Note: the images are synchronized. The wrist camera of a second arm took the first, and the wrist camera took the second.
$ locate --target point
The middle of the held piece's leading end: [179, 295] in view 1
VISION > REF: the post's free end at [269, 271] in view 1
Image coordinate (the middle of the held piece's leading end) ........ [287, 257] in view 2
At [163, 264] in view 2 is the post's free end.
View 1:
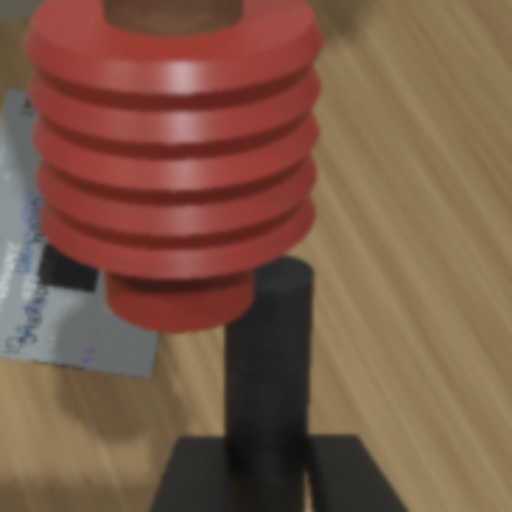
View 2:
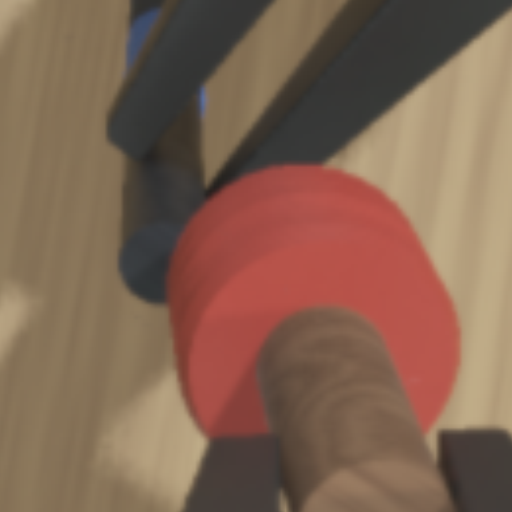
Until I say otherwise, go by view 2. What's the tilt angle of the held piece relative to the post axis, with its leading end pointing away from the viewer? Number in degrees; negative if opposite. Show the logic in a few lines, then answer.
If it were straight, the held piece would be seen about 24° from end-on
It's seen about 21° from end-on
Its rear end leans 24 - 21 = 3° toward the viewer, so its leading end points away from the viewer
Final answer: 3
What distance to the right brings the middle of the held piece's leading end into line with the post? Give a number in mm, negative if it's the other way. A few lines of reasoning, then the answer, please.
Leading end at [287, 257], post at [163, 264]
Gap along the axis ≈ 1.7 mm
Pushed straight on, it lands at [286, 250]
Its miss has a component of 123.1 px to the right
Scale that way ≈ 9.17 px/mm
Offset = 123.1 / 9.17 = 13.4 mm
Final answer: -13.4
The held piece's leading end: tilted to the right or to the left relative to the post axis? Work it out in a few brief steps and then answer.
Leading end at [287, 257]
50 mm back along its center line: [356, 469]
If it were straight, that would be at [324, 504]
The difference has a component of 33.4 px to the right
At about 12.14 px/mm, that's 33.4 / 12.14 = 2.8 mm
Its rear end leans asin(2.8 / 50) = 3° that way, so its leading end points to the left
Final answer: Left
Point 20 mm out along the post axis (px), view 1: [272, 93]
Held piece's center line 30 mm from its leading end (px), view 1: [173, 6]
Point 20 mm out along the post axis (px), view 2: [163, 348]
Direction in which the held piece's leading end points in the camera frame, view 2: [-0.10, -0.40, 0.91]
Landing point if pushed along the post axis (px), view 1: [179, 310]
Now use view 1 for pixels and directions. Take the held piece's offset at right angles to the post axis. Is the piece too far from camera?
No
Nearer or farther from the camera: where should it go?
farther
